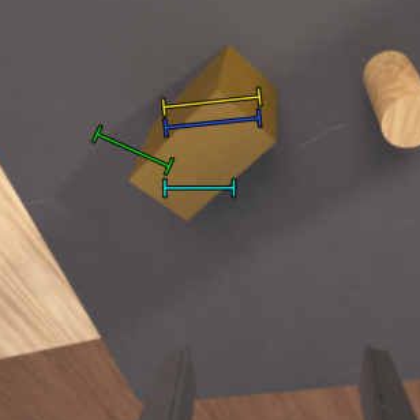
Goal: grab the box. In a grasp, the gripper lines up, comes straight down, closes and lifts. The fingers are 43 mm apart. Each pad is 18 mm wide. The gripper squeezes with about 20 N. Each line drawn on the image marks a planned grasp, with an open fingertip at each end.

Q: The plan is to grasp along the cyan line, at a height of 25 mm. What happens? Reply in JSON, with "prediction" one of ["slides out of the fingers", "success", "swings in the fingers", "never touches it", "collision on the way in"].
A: {"prediction": "slides out of the fingers"}
